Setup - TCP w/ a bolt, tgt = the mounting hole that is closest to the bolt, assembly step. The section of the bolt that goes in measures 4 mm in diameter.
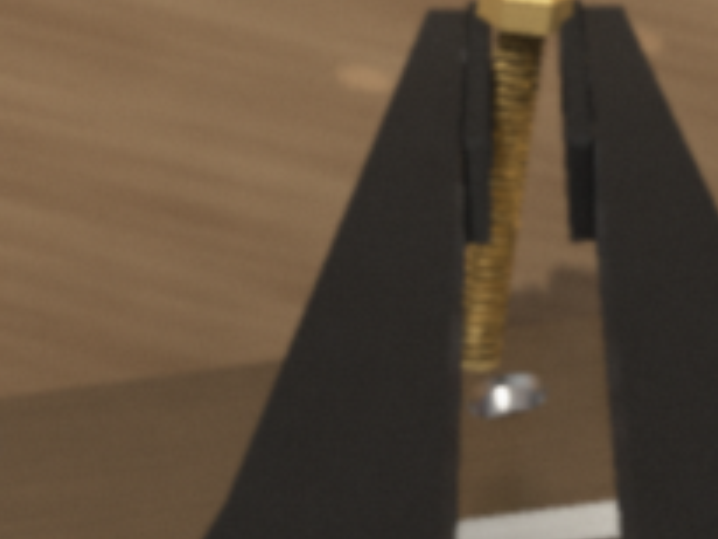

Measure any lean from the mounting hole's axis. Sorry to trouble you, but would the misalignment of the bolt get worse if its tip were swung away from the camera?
Yes
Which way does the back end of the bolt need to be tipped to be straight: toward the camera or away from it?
The back end needs to be tipped away from the camera.
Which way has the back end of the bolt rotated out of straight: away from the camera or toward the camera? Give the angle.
Toward the camera, 2.1°
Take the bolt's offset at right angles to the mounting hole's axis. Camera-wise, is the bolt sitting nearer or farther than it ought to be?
nearer
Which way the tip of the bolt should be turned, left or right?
It should be turned to the right.
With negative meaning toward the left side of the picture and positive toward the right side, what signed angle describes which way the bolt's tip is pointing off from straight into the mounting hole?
-16.4°
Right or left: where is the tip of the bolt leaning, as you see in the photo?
left
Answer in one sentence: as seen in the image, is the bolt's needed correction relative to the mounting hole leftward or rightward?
Its needed correction is rightward.
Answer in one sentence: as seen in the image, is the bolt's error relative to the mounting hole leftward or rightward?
Its error is leftward.
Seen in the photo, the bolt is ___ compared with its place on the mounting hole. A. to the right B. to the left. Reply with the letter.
B
